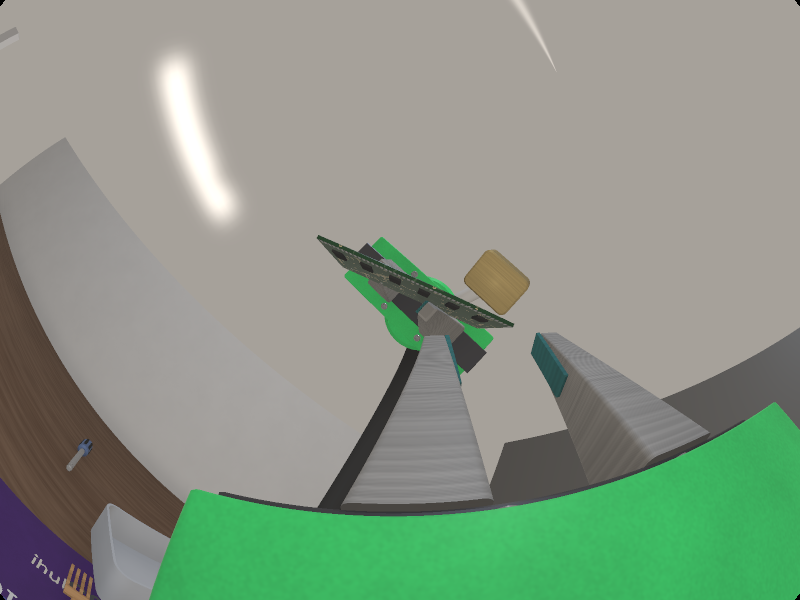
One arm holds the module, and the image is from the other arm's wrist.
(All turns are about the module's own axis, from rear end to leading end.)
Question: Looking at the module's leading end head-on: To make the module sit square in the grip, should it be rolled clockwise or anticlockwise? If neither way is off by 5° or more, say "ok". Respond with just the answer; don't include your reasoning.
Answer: clockwise
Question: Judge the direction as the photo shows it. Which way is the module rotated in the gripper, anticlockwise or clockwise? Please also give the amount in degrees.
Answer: 19.5° anticlockwise
